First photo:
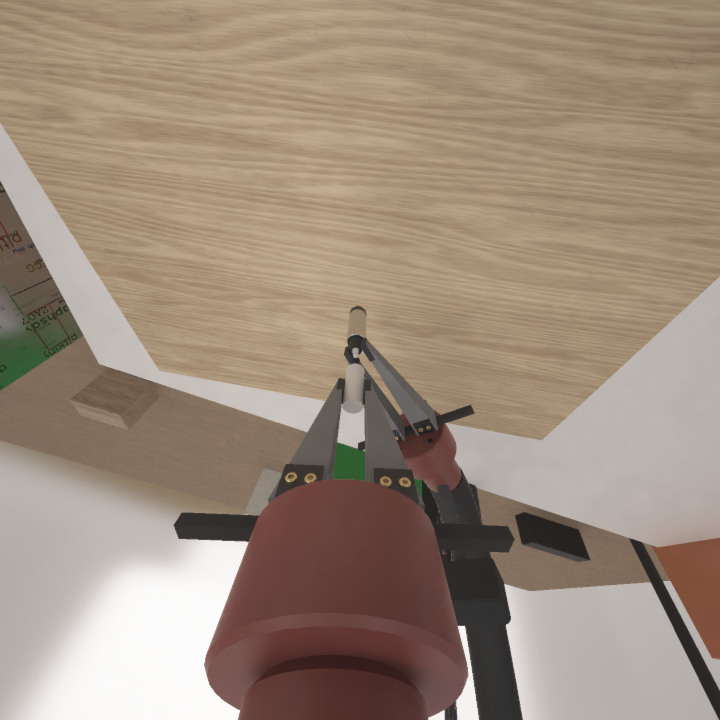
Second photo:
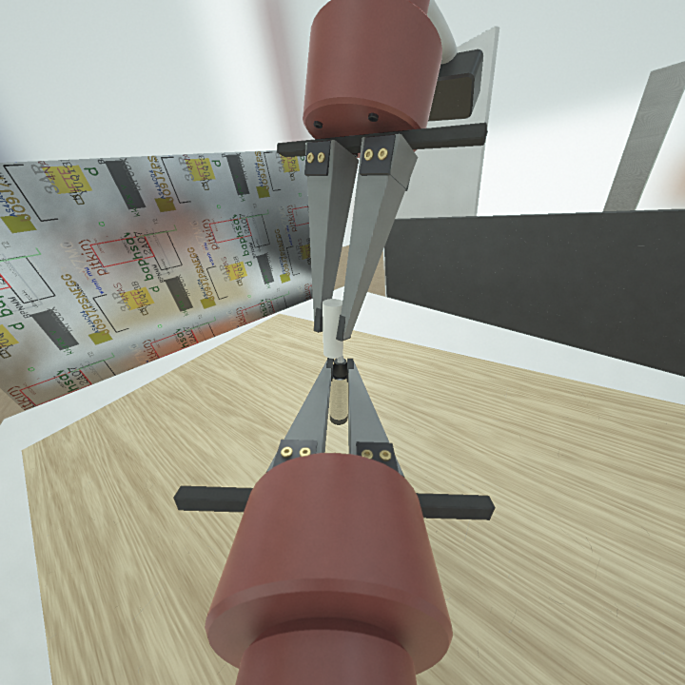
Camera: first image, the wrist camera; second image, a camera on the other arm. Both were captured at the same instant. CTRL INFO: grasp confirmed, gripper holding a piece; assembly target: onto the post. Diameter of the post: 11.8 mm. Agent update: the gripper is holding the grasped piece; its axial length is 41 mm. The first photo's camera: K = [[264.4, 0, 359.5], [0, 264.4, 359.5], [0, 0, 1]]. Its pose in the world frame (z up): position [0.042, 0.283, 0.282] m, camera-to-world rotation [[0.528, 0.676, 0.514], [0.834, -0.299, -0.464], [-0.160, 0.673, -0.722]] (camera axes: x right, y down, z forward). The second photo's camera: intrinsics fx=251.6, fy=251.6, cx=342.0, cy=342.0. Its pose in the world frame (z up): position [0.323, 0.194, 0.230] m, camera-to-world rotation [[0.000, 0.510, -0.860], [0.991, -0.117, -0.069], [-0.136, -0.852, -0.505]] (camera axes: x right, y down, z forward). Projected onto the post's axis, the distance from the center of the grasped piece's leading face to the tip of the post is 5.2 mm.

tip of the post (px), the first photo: (355, 356)
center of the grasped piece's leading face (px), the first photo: (355, 370)
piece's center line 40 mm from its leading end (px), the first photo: (352, 405)
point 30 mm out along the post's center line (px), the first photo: (354, 380)
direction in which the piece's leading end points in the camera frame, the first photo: [0.03, -0.61, 0.79]
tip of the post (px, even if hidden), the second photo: (340, 352)
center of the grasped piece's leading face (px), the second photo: (333, 353)
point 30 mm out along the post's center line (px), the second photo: (341, 318)
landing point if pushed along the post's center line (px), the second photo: (333, 358)
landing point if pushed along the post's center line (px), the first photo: (355, 366)
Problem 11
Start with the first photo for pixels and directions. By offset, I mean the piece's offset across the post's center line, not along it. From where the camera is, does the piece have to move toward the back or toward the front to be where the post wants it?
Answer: front
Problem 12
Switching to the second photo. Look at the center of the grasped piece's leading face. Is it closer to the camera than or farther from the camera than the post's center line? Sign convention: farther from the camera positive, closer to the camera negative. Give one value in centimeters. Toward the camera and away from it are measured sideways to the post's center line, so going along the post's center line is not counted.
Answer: -0.92
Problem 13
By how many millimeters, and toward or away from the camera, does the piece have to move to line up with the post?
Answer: 9.2 mm away from the camera.
